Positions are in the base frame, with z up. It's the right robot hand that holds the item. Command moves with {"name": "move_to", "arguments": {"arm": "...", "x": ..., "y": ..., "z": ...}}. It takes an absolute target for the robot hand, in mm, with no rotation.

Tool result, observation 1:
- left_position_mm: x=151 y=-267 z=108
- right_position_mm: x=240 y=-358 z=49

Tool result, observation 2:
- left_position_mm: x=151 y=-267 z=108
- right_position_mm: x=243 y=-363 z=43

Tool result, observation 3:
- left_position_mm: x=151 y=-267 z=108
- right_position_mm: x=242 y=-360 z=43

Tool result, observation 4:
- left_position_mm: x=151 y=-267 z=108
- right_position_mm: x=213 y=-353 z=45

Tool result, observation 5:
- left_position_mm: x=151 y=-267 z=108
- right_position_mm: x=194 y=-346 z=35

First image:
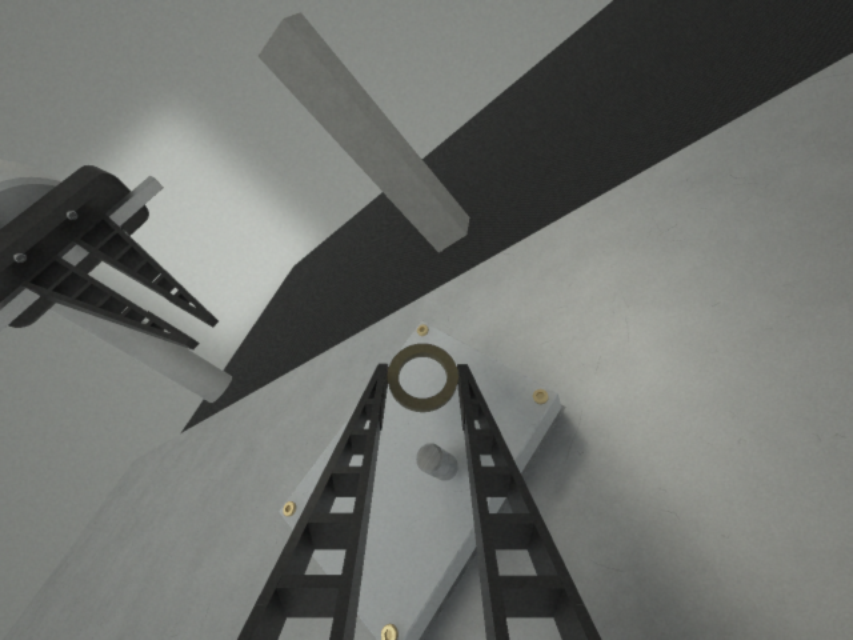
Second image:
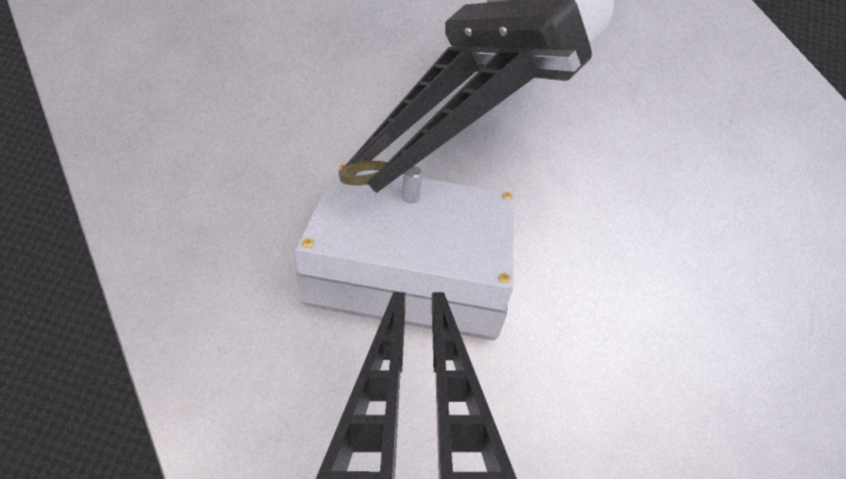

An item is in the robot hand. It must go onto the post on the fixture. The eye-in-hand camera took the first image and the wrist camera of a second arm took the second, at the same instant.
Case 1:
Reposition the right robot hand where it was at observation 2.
{"name": "move_to", "arguments": {"arm": "right", "x": 243, "y": -363, "z": 43}}
